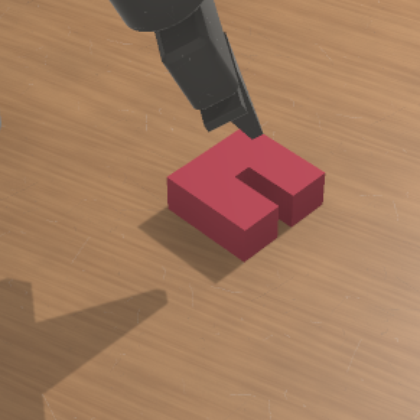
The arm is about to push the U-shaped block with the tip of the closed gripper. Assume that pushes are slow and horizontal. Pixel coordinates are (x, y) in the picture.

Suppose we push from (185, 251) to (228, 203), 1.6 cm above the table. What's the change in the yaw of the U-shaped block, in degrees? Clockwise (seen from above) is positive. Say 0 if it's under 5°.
0
